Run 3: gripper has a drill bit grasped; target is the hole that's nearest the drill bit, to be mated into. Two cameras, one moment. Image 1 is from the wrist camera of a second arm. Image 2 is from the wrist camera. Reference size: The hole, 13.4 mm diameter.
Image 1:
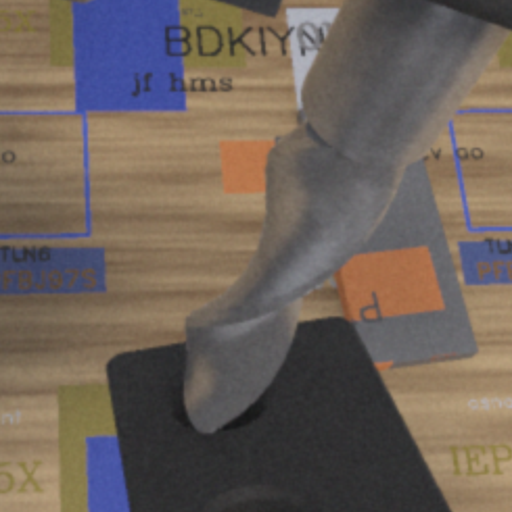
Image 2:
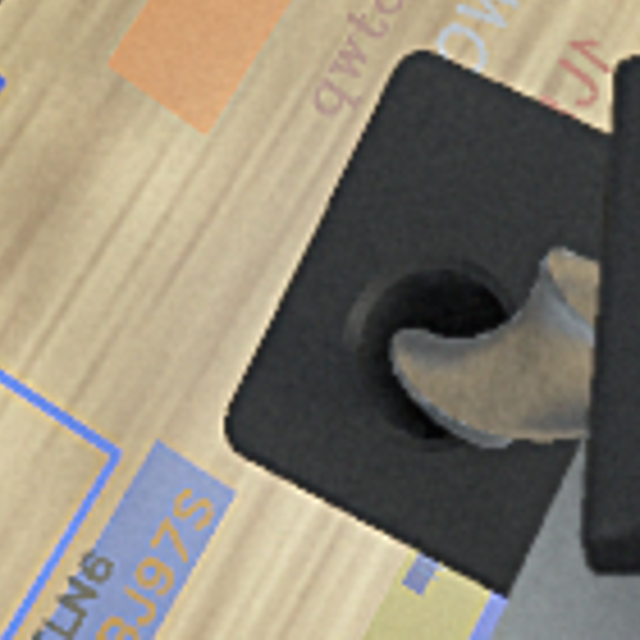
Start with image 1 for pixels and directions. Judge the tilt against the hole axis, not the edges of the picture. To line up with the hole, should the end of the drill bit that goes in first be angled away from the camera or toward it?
toward
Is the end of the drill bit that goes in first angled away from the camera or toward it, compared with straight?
away
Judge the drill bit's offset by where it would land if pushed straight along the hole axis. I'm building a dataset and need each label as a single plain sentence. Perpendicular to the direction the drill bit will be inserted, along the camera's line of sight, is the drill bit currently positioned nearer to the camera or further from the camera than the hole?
It is positioned nearer to the camera.
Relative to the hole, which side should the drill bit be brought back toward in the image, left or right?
Right
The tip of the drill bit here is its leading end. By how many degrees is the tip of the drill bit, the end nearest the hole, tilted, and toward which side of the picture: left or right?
18° to the left
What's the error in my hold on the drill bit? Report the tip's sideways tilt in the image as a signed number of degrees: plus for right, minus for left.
-18°
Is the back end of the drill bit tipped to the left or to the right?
right
